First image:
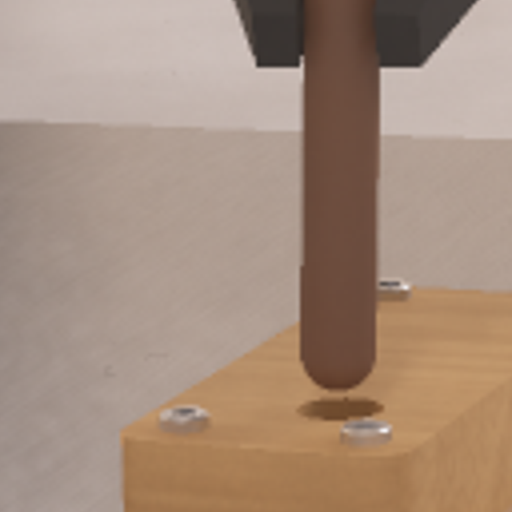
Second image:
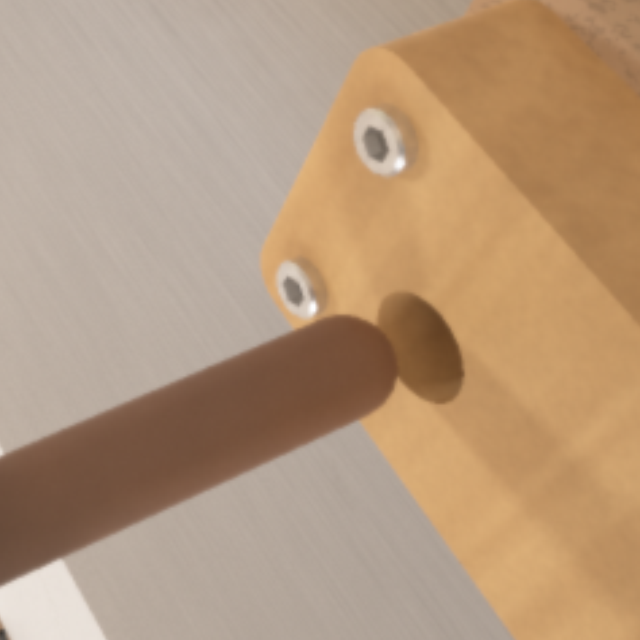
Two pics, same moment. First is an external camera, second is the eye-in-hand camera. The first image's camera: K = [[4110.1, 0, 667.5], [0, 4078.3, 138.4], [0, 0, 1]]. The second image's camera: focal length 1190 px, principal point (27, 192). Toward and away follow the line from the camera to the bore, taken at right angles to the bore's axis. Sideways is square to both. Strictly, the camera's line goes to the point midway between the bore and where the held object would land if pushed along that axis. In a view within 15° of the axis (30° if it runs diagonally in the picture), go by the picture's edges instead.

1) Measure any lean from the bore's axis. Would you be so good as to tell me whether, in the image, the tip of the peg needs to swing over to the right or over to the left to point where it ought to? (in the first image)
It needs to swing 2.1° over to the right.
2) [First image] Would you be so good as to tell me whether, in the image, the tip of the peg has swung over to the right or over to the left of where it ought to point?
It has swung 2.1° over to the left.
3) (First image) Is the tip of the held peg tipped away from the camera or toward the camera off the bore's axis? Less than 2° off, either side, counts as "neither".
away
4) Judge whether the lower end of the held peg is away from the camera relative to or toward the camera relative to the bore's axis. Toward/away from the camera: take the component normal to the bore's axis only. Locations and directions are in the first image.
toward
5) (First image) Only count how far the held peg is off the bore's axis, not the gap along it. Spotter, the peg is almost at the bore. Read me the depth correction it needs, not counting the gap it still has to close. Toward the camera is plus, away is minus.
-1.0 mm
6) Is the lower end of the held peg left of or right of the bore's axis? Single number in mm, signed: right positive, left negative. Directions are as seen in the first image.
-0.2
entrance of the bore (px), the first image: (340, 408)
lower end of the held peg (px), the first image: (337, 389)
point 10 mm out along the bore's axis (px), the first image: (337, 309)
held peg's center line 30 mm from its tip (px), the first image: (341, 90)
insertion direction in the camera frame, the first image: [0.01, 0.98, 0.19]
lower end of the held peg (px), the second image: (384, 348)
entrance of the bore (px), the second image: (418, 347)
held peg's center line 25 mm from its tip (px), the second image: (75, 486)
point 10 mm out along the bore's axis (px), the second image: (308, 399)
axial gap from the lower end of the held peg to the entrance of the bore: 2.3 mm
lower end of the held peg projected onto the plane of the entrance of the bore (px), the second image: (408, 337)
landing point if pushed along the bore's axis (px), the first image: (338, 411)
